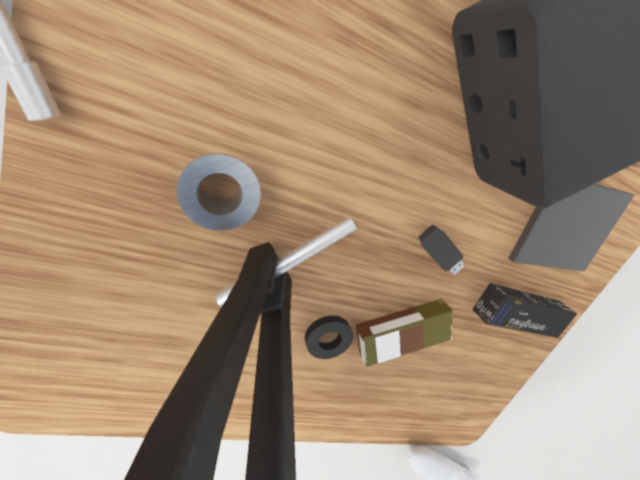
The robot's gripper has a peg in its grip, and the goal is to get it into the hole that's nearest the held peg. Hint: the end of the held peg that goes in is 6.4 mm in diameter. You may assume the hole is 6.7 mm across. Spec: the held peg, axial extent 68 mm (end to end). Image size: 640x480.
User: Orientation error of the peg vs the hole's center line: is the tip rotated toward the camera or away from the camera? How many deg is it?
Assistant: 3° toward
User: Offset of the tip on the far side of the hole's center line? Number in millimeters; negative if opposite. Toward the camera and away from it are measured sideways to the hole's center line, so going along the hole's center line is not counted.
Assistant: 3.4
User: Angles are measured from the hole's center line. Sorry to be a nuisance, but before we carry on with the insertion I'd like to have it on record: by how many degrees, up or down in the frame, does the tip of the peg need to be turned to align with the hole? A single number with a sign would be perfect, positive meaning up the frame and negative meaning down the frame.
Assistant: -5°
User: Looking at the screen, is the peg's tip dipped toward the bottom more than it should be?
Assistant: No
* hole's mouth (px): (482, 152)
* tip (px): (352, 222)
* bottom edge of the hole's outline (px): (486, 159)
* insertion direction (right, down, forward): [0.90, -0.44, 0.01]
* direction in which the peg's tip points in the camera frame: [0.86, -0.51, -0.03]
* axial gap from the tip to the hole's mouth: 63.0 mm
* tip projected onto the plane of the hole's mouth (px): (481, 159)
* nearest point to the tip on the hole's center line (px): (351, 217)
